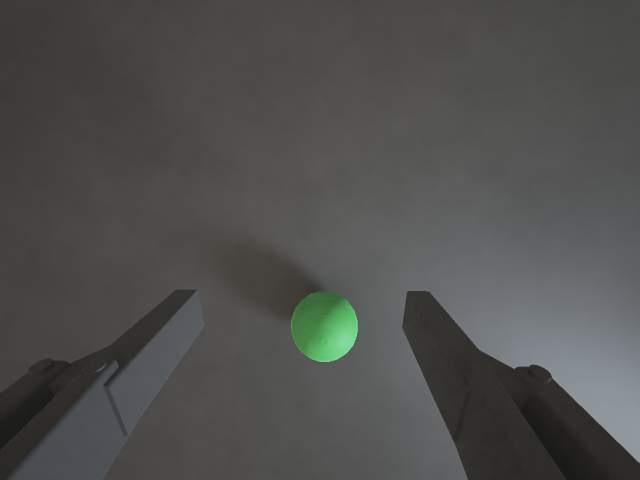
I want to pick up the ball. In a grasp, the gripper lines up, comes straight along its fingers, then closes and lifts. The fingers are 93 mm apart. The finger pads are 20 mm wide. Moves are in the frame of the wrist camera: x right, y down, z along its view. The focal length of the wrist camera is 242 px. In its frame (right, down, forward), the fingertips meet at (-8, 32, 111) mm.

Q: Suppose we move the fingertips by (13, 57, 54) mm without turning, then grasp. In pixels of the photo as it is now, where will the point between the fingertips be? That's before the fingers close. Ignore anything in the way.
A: (326, 370)

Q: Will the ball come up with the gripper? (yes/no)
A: no

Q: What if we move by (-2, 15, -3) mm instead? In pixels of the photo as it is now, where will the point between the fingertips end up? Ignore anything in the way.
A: (296, 346)

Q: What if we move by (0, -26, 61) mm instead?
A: (308, 248)

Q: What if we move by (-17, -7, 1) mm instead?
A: (264, 294)
